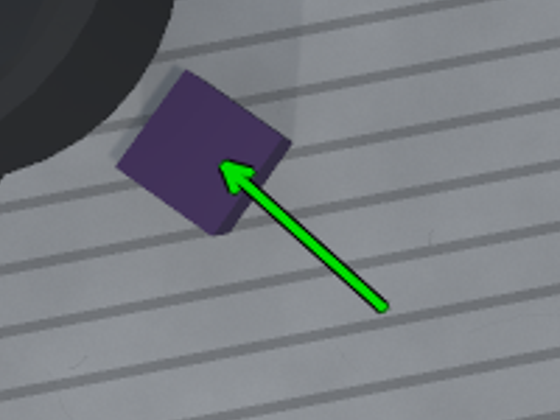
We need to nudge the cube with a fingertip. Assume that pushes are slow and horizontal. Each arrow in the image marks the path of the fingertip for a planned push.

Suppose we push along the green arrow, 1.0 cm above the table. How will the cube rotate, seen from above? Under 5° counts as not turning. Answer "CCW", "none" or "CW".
none
